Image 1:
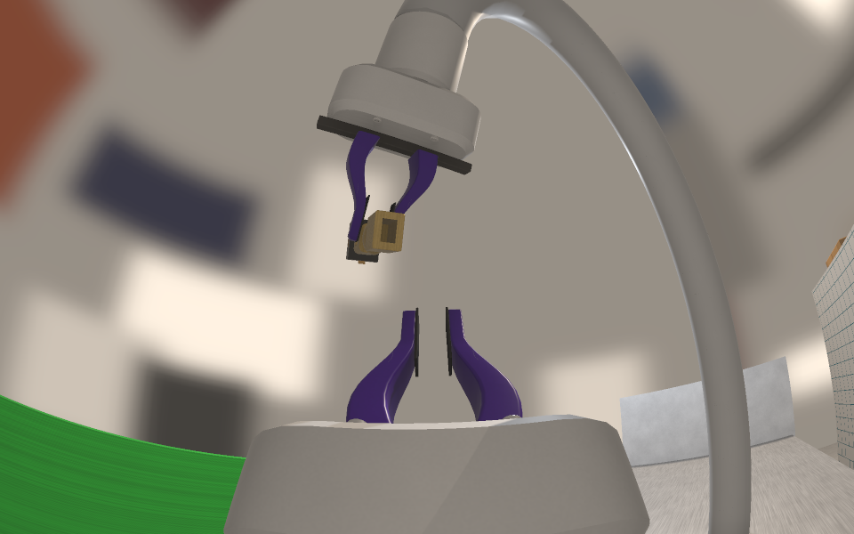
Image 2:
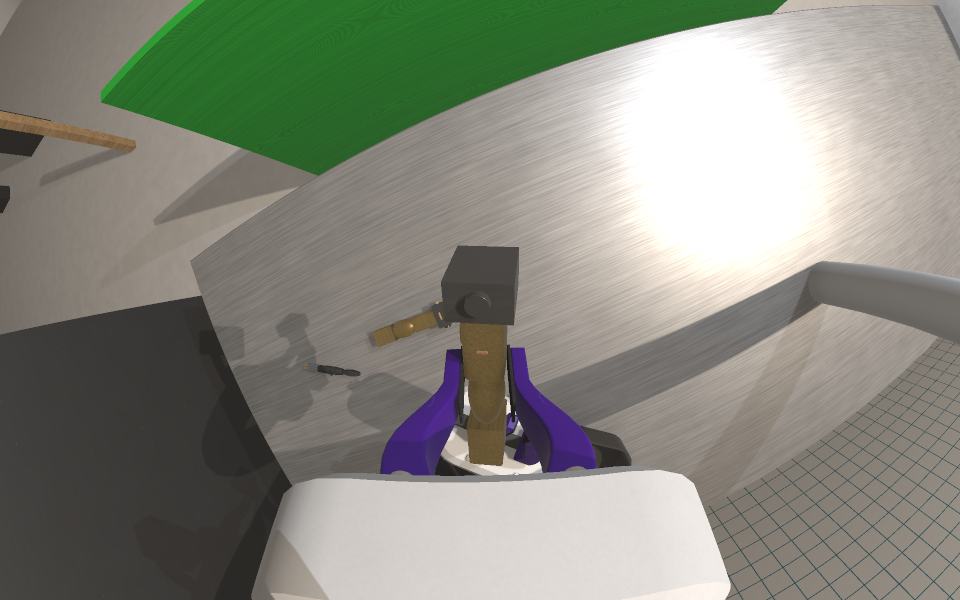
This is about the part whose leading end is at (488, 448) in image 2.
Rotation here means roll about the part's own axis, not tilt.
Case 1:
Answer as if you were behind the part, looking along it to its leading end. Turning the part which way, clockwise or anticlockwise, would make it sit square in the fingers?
Anticlockwise

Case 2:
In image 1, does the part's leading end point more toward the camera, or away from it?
Toward
